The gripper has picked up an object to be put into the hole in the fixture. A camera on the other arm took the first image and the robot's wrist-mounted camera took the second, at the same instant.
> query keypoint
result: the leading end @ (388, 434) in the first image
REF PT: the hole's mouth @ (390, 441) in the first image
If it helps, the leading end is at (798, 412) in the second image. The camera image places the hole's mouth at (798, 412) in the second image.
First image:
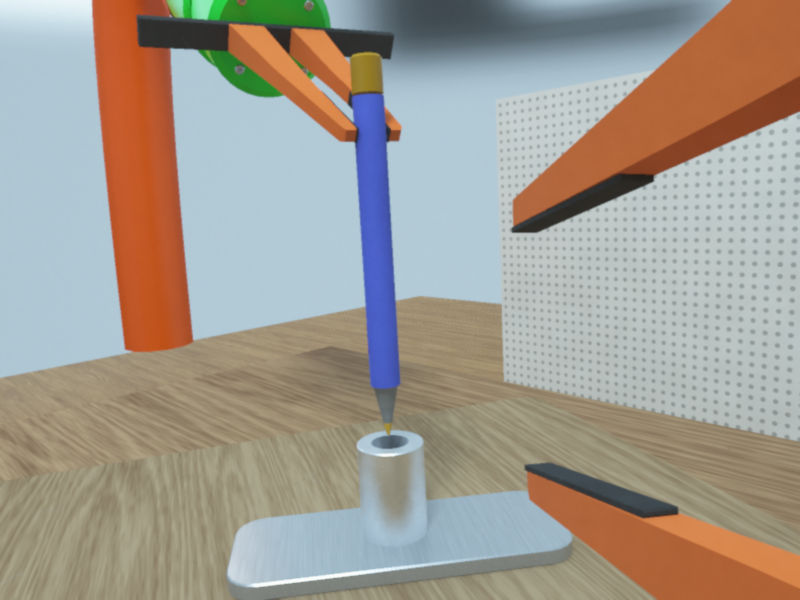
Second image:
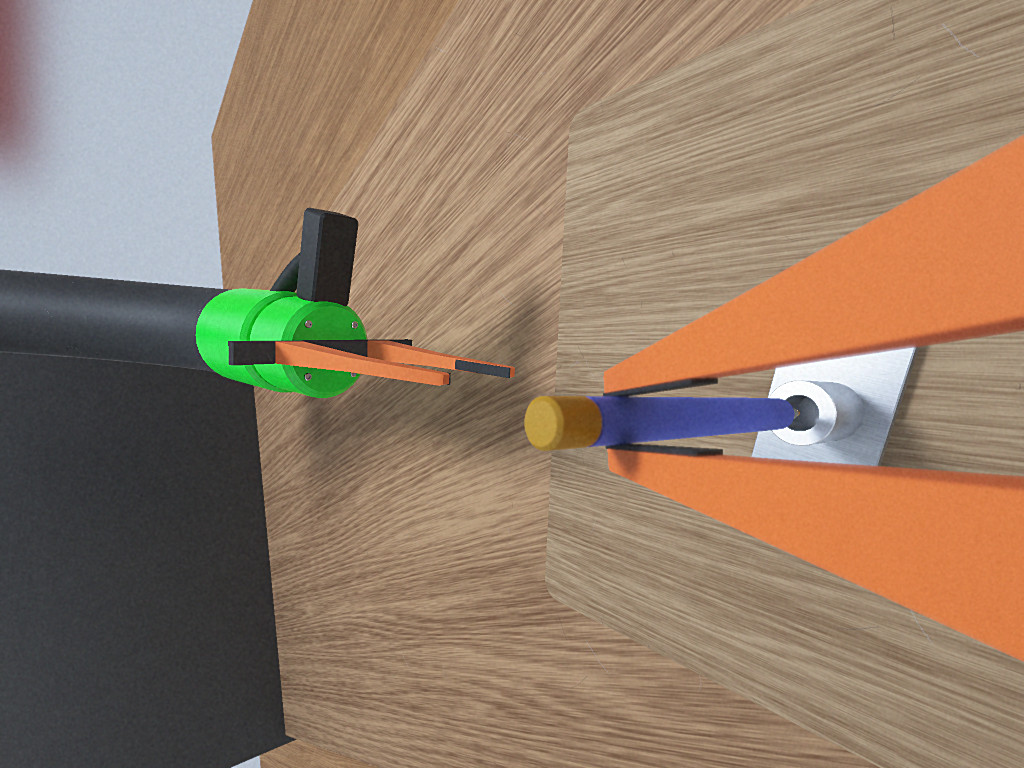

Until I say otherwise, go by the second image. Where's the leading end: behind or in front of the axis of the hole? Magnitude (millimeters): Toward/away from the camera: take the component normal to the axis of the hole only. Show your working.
The second image: leading end at (798, 412), hole at (798, 412)
The first image: leading end at (388, 434), hole at (390, 441)
Let g be the gap along the axis, d the offset away from the second image's camera, and s the offset downward in the second image
s ≈ 0.0 mm
In the second image it looks 0.1 mm out along the axis: 0.33 g + 0.94 d = 0.1
In the first image it looks 2.9 mm out along the axis: 0.93 g - 0.32 d + 0.15 s = 2.9
Solving: g = 2.8 mm, d = -0.9 mm
Answer: 0.9 mm in front

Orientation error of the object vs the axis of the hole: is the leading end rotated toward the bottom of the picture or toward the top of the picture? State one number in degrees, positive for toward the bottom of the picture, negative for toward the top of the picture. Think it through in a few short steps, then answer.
Leading end at (798, 412)
50 mm back along its center line: (742, 415)
If it were straight, that would be at (742, 415)
The difference has a component of 0.5 px toward the top of the picture
At about 2.98 px/mm, that's 0.5 / 2.98 = 0.2 mm
Its back end leans asin(0.2 / 50) = 0° that way
Answer: 0

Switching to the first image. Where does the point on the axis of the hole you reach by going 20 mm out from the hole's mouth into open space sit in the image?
(387, 393)

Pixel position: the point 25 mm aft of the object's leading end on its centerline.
(384, 374)

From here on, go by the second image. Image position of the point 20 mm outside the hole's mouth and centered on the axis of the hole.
(778, 414)

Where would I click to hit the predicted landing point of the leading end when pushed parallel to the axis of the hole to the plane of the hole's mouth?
(801, 412)

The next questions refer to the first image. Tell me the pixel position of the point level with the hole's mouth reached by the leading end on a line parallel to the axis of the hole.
(388, 441)
